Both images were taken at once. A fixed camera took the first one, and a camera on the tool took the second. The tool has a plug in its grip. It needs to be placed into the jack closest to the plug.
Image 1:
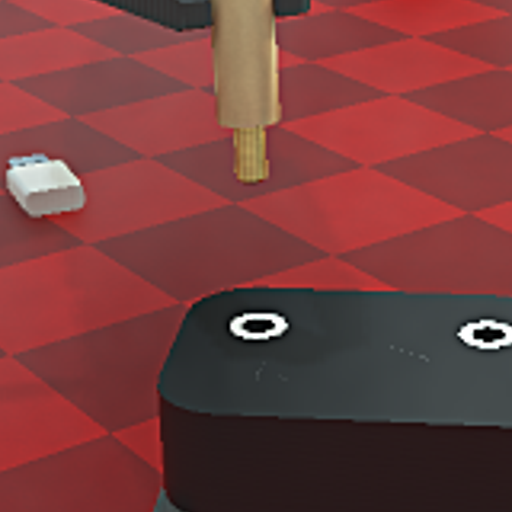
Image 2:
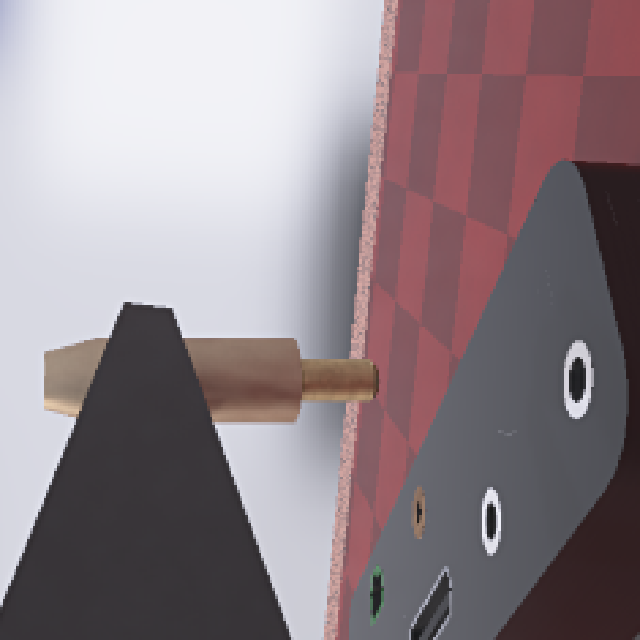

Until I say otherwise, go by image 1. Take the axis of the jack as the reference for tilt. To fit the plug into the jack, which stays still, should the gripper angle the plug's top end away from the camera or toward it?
Angle the top end 6 degrees toward the camera.

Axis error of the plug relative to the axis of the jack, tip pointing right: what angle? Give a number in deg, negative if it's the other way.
1

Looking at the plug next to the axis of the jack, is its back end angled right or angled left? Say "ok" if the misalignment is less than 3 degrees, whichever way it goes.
ok

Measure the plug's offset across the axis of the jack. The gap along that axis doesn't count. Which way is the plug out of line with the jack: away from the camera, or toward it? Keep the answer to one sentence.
It is out of line away from the camera.

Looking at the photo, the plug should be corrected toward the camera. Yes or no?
Yes
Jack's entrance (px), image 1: (258, 325)
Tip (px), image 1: (252, 180)
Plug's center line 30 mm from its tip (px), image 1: (242, 12)
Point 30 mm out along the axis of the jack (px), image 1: (252, 172)
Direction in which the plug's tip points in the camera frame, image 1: [0.04, 0.93, 0.35]
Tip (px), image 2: (374, 380)
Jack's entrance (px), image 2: (577, 379)
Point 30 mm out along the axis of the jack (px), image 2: (354, 366)
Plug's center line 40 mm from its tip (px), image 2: (68, 380)
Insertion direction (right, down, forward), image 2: [1.00, 0.06, 0.04]
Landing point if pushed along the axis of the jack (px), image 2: (582, 392)
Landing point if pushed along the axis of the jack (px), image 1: (257, 320)

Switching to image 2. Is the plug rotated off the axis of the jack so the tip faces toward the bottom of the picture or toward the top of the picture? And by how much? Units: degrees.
Up, 3 degrees

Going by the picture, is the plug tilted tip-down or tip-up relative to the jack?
tip-up

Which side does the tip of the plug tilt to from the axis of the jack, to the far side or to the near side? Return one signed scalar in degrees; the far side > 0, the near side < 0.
5

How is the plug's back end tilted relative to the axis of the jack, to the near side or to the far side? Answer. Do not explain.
Near side

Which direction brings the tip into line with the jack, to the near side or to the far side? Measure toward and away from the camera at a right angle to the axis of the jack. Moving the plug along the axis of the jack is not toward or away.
Far side
